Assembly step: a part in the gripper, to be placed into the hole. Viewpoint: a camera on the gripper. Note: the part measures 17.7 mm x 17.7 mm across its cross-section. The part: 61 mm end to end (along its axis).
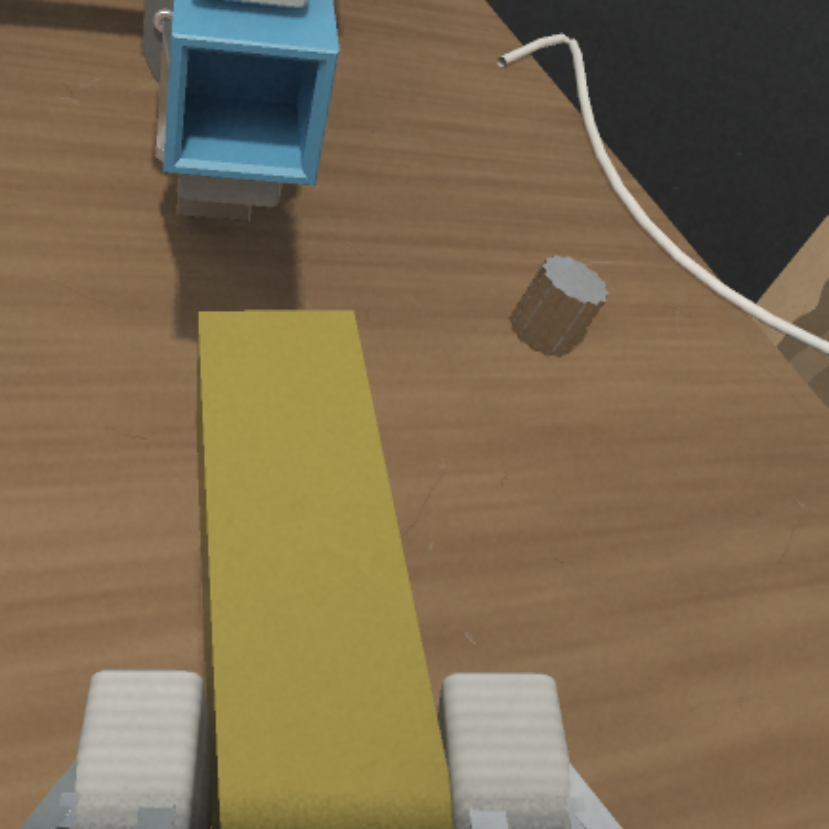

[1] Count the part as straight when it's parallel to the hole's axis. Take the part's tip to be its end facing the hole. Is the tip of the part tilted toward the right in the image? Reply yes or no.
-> no

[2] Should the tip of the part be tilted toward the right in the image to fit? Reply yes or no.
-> yes

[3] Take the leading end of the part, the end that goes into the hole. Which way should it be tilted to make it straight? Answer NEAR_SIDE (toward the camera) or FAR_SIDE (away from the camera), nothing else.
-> NEAR_SIDE

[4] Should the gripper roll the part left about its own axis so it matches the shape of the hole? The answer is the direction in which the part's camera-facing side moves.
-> no

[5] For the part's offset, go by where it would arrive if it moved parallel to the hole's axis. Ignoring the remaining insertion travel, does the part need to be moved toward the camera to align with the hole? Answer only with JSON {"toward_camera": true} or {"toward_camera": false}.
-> {"toward_camera": false}

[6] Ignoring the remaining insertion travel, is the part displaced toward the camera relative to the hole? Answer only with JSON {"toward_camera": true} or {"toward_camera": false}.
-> {"toward_camera": true}

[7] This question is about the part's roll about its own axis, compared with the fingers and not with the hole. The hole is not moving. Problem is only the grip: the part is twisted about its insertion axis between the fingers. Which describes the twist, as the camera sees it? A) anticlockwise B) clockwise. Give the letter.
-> B

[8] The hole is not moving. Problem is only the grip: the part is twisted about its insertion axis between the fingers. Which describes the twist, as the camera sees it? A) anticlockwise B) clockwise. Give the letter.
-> B

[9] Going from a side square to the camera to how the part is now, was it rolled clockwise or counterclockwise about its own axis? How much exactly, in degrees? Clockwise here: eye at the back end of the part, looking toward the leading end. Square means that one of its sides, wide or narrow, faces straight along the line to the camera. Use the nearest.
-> clockwise, 8°
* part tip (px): [272, 367]
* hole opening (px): [247, 115]
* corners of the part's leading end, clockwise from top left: [198, 311], [353, 310], [338, 419], [196, 421]
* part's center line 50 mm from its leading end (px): [317, 768]
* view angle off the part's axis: 43°
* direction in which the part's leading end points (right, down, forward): [-0.10, -0.66, 0.75]
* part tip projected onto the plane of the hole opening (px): [264, 108]
